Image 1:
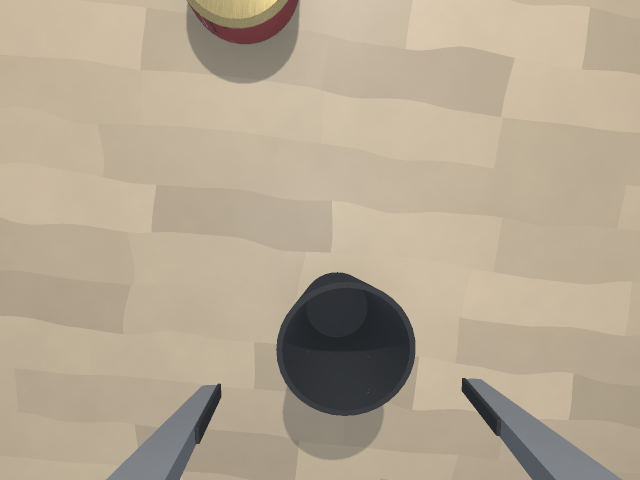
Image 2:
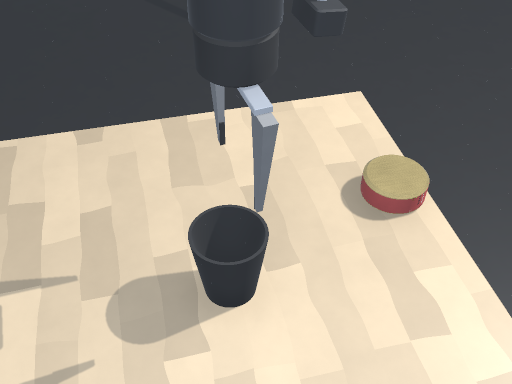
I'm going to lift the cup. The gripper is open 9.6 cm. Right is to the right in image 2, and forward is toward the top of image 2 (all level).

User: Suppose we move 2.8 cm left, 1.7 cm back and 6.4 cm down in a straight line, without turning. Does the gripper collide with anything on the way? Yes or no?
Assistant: No
